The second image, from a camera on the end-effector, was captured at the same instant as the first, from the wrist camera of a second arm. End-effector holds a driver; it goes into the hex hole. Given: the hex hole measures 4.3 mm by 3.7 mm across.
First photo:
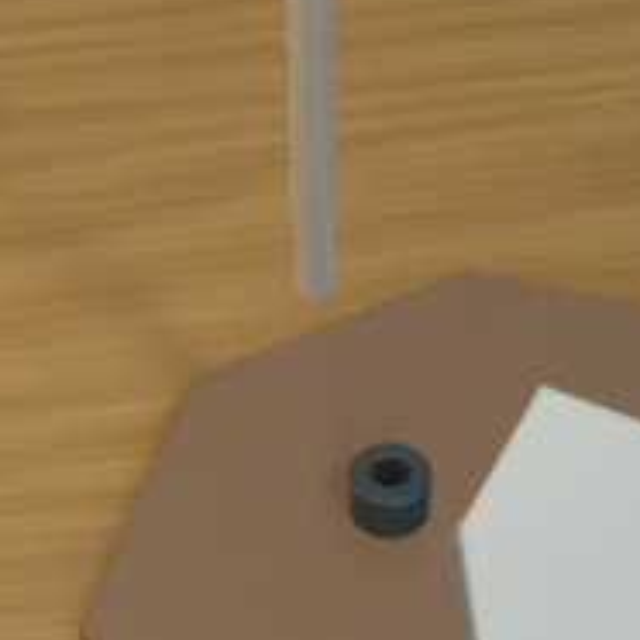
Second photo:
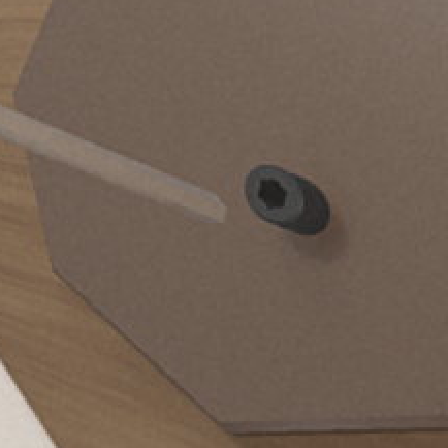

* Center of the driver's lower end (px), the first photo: (313, 286)
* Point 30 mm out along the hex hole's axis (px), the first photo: (394, 258)
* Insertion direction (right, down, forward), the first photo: [0.03, 0.65, 0.76]
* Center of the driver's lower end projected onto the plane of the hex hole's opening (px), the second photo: (325, 255)
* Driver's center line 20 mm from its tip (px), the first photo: (311, 130)
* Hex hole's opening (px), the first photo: (390, 471)

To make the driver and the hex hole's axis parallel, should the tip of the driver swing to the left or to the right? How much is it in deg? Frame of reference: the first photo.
0 deg
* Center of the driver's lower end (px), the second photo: (214, 209)
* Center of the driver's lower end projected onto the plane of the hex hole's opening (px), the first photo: (315, 426)

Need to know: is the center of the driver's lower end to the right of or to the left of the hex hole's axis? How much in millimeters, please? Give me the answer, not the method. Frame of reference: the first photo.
7 mm left

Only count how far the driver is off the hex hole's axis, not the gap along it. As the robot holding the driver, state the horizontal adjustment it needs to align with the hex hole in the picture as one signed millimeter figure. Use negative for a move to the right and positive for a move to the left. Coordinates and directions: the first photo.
-7 mm
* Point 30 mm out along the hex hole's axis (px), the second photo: (113, 127)
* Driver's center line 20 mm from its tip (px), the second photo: (97, 161)
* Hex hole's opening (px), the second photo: (271, 193)

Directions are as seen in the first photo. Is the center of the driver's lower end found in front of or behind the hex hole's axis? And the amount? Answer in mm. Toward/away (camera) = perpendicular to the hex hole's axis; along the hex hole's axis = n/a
6 mm behind
